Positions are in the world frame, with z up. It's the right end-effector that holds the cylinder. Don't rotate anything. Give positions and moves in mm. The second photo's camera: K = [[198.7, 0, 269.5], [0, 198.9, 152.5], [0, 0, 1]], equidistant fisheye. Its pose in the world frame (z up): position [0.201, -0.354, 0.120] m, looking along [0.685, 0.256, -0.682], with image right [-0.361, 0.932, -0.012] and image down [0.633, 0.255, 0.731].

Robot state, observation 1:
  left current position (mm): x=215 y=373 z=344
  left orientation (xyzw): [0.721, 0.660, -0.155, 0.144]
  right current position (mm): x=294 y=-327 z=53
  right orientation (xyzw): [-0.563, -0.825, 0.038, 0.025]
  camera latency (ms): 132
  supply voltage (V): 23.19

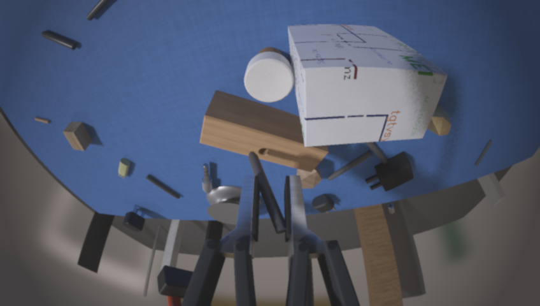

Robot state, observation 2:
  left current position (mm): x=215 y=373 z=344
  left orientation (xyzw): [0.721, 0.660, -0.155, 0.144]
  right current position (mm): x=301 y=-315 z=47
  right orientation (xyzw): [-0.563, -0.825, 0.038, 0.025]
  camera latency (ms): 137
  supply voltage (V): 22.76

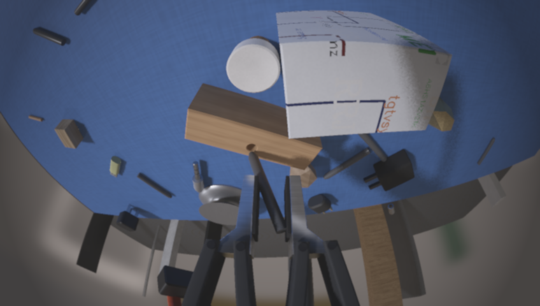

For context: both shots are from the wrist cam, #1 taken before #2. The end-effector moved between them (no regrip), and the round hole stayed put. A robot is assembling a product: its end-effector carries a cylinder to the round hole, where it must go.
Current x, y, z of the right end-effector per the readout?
x=301 y=-315 z=47
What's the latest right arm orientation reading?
[-0.563, -0.825, 0.038, 0.025]
